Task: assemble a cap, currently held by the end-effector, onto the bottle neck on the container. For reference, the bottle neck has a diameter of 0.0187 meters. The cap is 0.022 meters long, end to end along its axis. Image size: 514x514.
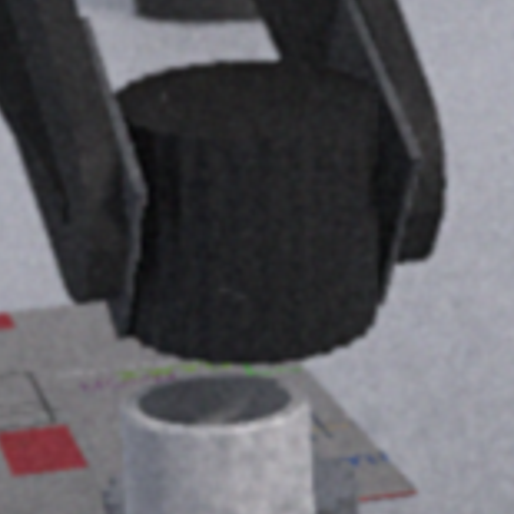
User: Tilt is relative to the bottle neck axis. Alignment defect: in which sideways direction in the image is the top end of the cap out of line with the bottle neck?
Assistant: Right
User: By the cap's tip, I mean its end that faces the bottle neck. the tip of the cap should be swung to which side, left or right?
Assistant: right
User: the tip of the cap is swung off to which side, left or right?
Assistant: left
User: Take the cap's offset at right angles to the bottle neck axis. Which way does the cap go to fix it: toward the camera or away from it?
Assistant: Toward the camera, 5 mm.
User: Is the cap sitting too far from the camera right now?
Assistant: Yes
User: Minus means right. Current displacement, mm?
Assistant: -4 mm
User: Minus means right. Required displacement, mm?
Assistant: 4 mm
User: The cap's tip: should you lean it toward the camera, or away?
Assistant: toward
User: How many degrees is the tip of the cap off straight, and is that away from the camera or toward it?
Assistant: 7°, away from the camera
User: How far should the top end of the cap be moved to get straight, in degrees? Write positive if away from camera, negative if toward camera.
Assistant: +7°
